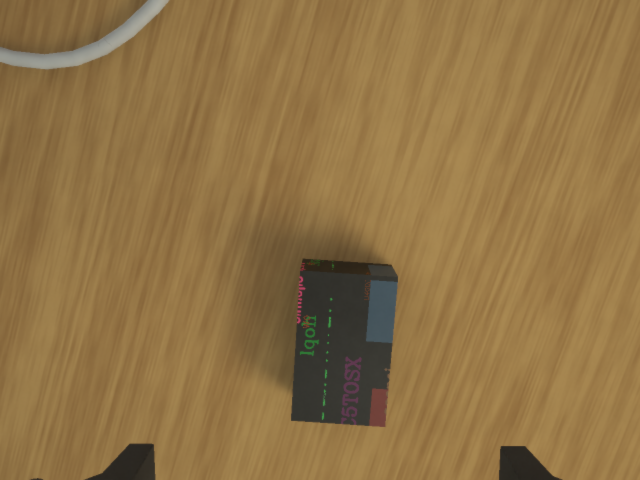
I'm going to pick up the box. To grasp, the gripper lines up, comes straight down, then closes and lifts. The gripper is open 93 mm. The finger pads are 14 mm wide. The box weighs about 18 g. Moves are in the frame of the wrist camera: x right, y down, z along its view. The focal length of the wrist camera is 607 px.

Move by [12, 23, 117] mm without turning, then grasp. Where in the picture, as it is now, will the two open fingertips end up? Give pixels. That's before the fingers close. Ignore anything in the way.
[249, 422] and [450, 423]

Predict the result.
A finger catches its edge, and pushes it aside.

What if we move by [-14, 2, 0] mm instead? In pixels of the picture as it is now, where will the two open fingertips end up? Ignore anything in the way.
[103, 475] and [447, 477]

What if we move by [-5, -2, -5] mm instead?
[129, 467] and [485, 469]

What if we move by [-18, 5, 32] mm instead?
[126, 446] and [413, 447]

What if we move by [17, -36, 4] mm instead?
[218, 335] and [555, 336]

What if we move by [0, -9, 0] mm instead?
[155, 433] and [499, 435]
